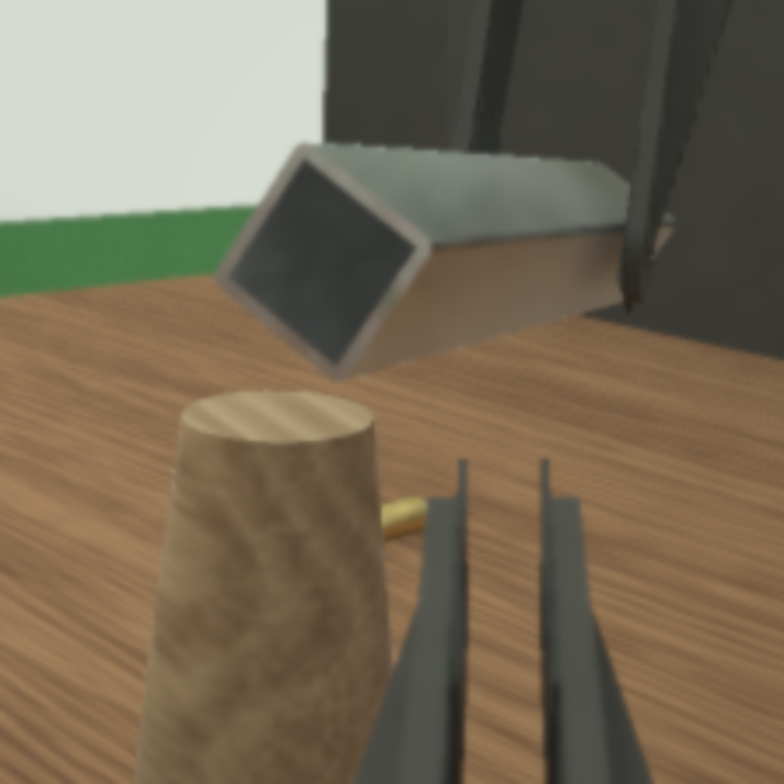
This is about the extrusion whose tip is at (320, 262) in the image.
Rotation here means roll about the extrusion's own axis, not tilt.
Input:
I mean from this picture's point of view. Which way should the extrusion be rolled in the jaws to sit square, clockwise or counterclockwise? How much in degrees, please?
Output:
31° counterclockwise
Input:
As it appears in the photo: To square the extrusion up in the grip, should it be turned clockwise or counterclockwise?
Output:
counterclockwise
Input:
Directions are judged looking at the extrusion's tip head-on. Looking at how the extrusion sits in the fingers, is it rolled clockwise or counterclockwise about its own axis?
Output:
clockwise
